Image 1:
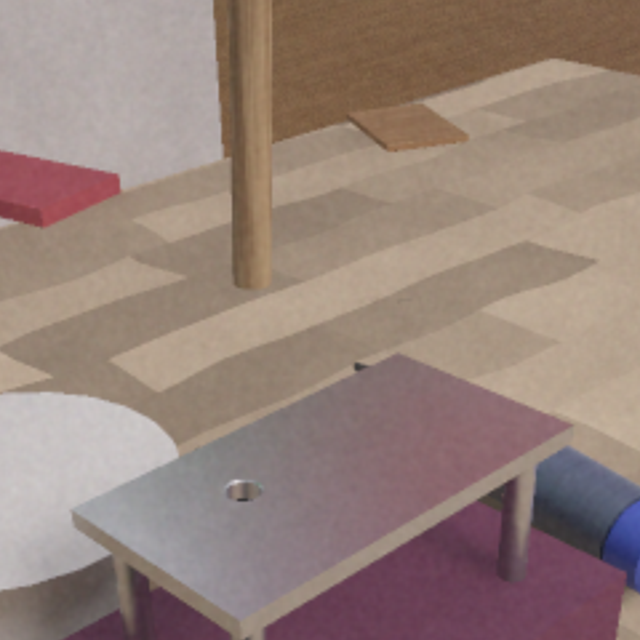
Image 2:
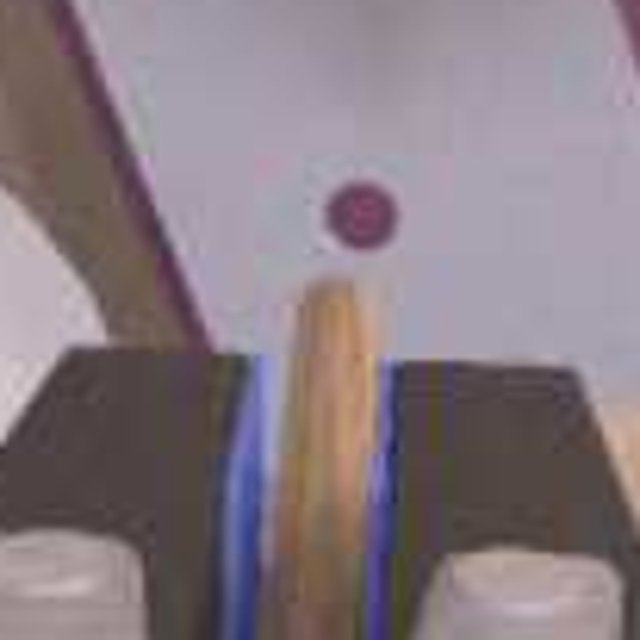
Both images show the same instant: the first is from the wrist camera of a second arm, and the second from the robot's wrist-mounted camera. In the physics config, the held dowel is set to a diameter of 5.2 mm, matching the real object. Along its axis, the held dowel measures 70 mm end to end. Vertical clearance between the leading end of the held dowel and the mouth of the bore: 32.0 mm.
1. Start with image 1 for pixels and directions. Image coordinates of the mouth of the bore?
(243, 490)

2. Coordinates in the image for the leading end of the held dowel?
(252, 282)

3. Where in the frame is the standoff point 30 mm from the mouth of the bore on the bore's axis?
(230, 301)

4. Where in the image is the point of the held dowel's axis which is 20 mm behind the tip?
(251, 131)

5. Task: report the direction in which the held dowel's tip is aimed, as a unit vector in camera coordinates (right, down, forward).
[0.00, 0.81, 0.59]

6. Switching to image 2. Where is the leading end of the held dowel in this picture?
(337, 314)

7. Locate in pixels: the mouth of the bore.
(361, 218)

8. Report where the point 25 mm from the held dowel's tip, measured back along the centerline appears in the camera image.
(326, 442)

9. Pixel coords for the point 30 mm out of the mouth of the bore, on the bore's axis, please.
(346, 352)

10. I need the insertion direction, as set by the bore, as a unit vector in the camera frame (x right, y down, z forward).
[-0.01, -0.40, 0.92]

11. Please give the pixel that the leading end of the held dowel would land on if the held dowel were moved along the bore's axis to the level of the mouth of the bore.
(354, 176)

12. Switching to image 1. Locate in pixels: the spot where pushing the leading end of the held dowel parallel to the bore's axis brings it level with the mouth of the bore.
(262, 483)

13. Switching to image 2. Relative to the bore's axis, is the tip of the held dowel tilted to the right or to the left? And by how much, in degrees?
1° left

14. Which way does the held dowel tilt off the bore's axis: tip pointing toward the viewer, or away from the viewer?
away

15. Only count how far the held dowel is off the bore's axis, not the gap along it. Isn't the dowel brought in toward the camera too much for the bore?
Yes

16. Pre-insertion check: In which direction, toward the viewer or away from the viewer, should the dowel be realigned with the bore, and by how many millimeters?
Away from the viewer, 3.3 mm

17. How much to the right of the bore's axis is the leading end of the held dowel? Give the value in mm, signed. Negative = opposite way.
-0.9

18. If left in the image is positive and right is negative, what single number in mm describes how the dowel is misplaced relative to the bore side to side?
+0.9 mm

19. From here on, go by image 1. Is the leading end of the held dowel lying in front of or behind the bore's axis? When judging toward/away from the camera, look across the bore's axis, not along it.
behind

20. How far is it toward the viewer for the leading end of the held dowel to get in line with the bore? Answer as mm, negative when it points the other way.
1.6
